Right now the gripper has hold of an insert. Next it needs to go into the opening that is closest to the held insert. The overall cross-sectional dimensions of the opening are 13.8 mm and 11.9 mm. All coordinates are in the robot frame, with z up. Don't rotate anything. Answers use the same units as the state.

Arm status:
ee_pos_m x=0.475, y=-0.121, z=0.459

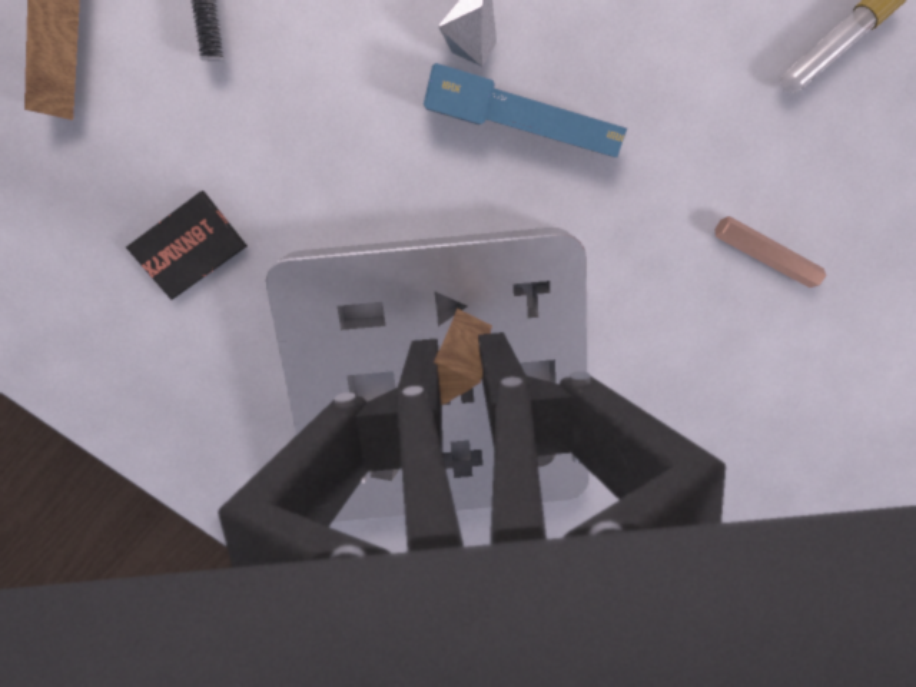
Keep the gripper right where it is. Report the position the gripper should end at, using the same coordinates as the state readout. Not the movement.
x=0.475, y=-0.121, z=0.459
